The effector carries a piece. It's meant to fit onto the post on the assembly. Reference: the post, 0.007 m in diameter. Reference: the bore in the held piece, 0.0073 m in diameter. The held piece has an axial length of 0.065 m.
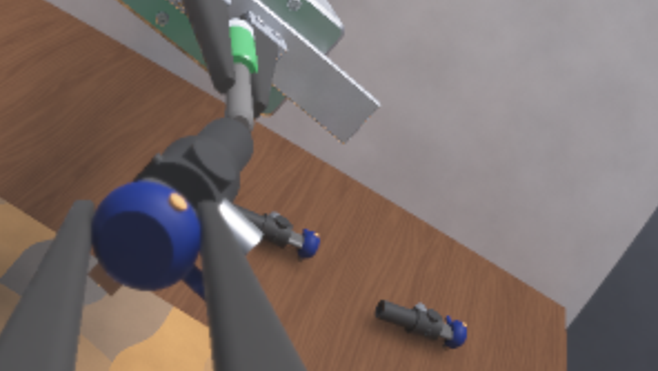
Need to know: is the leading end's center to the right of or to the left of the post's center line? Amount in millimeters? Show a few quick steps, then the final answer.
Leading end at (226, 144), post at (239, 125)
Gap along the axis ≈ 15.7 mm
Pushed straight on, it lands at (226, 124)
Its miss has a component of 12.7 px to the left
Scale that way ≈ 4.16 px/mm
Offset = 12.7 / 4.16 = 3.1 mm
So: left, 3.1 mm
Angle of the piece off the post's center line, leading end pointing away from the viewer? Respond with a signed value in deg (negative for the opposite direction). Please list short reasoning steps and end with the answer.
Leading end at (226, 144)
50 mm back along its center line: (161, 218)
If it were straight, that would be at (226, 232)
The difference has a component of 12.4 px toward the viewer
At about 5.18 px/mm, that's 12.4 / 5.18 = 2.4 mm
Its rear end leans asin(2.4 / 50) = 3° that way, so its leading end points away from the viewer
So: 3
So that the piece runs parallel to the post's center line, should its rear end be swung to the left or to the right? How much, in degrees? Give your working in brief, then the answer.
Leading end at (226, 144)
50 mm back along its center line: (161, 218)
If it were straight, that would be at (226, 232)
The difference has a component of 64.5 px to the left
At about 5.62 px/mm, that's 64.5 / 5.62 = 11.5 mm
Its rear end leans asin(11.5 / 50) = 13° that way, so its leading end points to the right
So: right, 13°
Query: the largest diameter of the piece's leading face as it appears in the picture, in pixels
56 px
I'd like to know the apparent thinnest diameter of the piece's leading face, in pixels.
52 px
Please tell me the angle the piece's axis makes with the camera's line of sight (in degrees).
20°
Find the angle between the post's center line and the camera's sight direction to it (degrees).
17°
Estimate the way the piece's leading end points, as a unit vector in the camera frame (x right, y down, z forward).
[0.30, -0.30, 0.91]
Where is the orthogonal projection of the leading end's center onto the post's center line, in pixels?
(240, 145)
